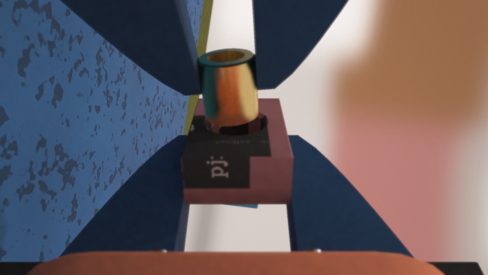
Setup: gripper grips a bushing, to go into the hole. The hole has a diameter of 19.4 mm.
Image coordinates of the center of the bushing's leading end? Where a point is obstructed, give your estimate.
[232, 113]
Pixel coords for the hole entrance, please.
[235, 120]
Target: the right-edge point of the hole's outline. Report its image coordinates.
[264, 120]
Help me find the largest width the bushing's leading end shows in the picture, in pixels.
54
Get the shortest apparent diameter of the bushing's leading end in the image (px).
23
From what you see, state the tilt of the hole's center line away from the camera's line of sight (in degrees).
66
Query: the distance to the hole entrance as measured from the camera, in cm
12.5 cm
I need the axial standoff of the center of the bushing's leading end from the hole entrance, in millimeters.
4
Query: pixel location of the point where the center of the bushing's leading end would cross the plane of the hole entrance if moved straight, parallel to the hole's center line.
[232, 123]
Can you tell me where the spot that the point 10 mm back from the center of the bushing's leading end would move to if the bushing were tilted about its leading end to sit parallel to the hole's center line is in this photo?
[231, 84]
